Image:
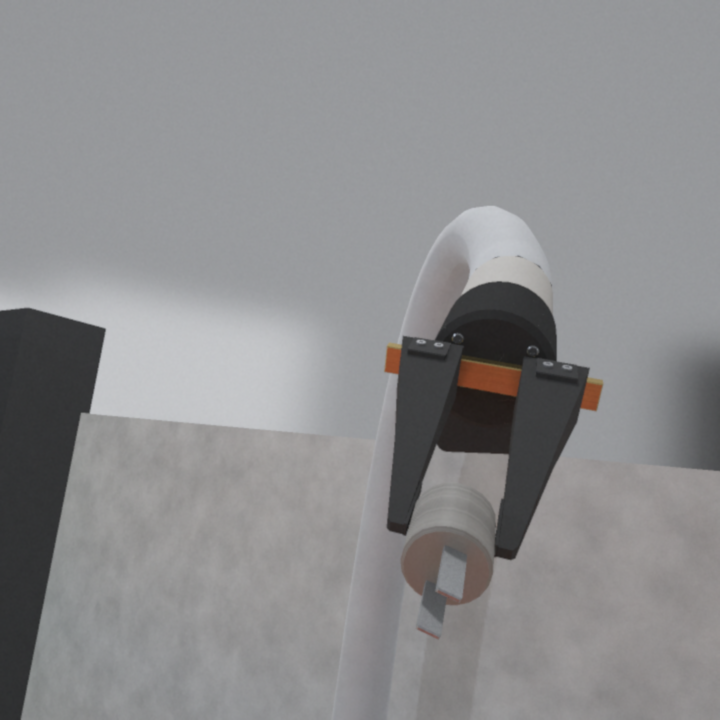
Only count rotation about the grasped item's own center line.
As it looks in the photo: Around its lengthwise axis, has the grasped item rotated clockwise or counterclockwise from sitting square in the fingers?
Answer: Clockwise
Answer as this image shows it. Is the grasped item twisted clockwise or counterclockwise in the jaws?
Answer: Clockwise
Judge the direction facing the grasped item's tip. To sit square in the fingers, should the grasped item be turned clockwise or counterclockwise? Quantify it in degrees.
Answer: Counterclockwise, 15°
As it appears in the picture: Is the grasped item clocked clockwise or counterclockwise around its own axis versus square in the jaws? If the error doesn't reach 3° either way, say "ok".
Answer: Clockwise
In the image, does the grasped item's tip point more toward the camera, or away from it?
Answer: Toward
